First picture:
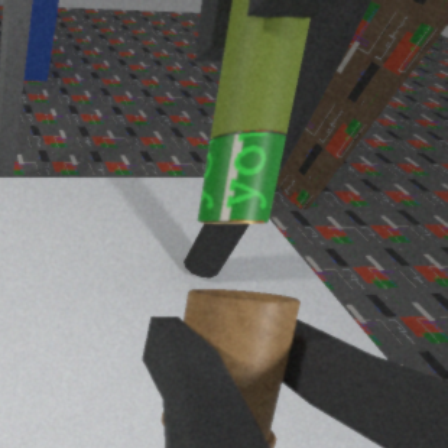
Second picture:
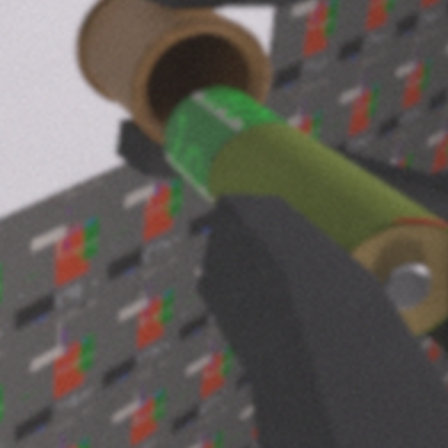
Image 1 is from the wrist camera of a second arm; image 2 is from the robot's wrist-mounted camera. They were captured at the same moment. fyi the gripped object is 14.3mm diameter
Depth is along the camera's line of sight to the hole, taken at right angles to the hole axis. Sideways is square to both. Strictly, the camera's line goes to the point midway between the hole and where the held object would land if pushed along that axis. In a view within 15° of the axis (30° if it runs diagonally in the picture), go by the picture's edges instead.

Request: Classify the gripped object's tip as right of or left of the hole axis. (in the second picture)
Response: Left

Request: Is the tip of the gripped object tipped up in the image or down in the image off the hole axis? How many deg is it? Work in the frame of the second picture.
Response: 0°

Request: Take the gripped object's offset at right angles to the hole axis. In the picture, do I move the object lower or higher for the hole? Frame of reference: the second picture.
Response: Move it higher in the picture.

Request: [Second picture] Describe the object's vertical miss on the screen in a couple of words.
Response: Too far down

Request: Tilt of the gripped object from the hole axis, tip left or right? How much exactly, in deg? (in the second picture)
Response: Left, 1°

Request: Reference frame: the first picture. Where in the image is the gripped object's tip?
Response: [231, 223]

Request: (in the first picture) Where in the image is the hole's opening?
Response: [241, 294]

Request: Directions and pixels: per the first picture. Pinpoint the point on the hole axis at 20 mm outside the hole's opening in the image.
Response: [259, 204]

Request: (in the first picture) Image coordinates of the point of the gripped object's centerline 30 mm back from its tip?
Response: [258, 75]

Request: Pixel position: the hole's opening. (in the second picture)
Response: [200, 85]

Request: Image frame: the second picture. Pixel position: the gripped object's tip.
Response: [211, 133]

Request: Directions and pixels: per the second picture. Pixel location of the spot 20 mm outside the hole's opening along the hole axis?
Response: [249, 119]

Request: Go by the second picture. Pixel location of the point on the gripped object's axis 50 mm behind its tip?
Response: [400, 283]

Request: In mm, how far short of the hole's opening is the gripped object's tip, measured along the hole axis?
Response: 16 mm

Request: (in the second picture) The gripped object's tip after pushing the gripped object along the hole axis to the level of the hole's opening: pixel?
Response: [176, 105]

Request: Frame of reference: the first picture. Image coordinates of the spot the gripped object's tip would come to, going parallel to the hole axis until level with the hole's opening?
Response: [218, 292]

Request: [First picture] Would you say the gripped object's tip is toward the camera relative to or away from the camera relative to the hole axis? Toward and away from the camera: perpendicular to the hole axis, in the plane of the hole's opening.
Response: Away

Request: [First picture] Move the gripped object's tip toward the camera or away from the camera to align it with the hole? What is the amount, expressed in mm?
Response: Toward, 1 mm
